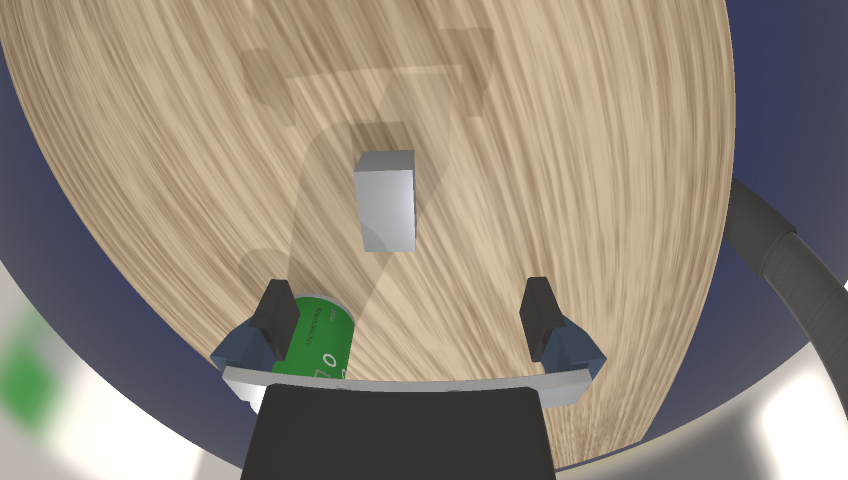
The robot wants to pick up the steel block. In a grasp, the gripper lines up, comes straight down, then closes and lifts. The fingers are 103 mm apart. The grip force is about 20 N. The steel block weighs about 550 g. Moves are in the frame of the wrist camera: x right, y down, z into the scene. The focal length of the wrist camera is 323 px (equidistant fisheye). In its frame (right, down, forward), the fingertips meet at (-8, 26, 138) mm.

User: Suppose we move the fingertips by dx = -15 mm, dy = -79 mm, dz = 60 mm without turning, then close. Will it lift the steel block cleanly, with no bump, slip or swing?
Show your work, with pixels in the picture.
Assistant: Open fingertips: (310, 159) and (469, 153)
Their height above the table: 14 mm
Way in: clear.
The fingers overlap it by 21 mm from their tips.
Width at the pads: 34 mm
Once gripped, the pads press on it head-on.
Weight: about 550 g
Center of mass: (388, 200), 27 mm horizontally from the middle of where it's gripped
The pads can hold that.
Answer: Yes.

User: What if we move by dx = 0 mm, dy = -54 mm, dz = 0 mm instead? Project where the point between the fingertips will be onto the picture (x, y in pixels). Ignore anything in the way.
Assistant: (406, 174)

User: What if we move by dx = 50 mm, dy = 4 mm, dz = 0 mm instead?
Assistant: (517, 306)

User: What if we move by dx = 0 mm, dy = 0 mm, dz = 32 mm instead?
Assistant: (409, 288)

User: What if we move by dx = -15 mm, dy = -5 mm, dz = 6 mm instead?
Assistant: (373, 285)

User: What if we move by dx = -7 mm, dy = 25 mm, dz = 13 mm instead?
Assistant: (394, 345)

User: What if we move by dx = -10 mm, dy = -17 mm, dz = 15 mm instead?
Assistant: (386, 257)

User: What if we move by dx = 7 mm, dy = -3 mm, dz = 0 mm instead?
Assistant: (422, 291)

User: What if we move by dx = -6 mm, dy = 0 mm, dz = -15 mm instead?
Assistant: (388, 306)
